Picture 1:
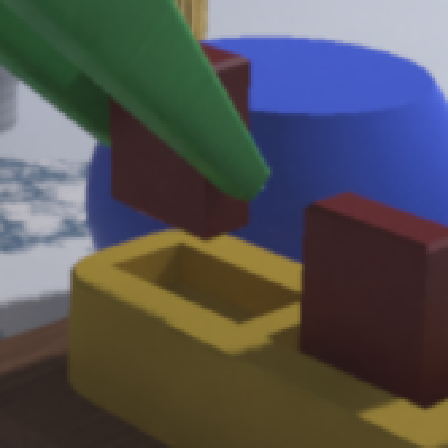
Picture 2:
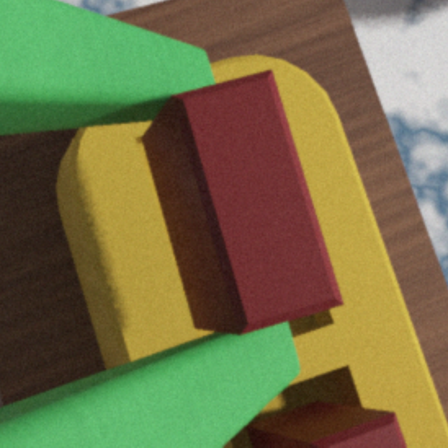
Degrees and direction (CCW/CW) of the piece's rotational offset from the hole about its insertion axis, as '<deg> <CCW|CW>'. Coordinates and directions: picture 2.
1.7 CW
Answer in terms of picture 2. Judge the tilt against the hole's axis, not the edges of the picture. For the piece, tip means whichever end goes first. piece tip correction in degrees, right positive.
-3.1
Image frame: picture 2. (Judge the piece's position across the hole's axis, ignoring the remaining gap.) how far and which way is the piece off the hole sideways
6 mm left
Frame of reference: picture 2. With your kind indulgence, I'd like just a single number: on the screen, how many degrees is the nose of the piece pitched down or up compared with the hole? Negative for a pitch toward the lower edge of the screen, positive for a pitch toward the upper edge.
+2.1°
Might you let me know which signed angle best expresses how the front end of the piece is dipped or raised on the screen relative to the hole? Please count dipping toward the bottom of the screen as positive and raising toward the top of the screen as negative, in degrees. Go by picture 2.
-2.1°
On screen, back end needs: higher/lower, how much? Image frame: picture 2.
Higher, 2.1°
